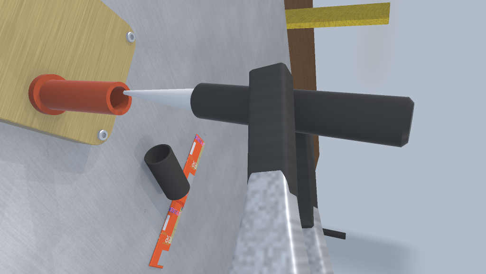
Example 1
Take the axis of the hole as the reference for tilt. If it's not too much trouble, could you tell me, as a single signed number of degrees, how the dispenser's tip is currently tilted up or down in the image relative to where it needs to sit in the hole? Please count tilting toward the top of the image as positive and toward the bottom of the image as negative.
+2°
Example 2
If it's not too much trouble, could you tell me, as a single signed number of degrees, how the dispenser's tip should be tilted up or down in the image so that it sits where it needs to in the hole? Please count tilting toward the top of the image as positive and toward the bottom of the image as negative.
-2°
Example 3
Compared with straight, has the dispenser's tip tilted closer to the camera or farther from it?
Farther from the camera.
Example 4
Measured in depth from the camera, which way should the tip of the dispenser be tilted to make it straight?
Toward the camera
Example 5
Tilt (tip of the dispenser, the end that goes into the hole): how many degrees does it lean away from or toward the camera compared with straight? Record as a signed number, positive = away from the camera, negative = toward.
7°
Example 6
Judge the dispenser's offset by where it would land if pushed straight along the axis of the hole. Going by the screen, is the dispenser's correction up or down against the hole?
The correction is down on the screen.
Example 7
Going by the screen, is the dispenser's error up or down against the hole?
The error is up on the screen.
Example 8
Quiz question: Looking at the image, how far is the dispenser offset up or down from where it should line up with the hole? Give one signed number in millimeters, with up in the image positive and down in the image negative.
+2.0 mm
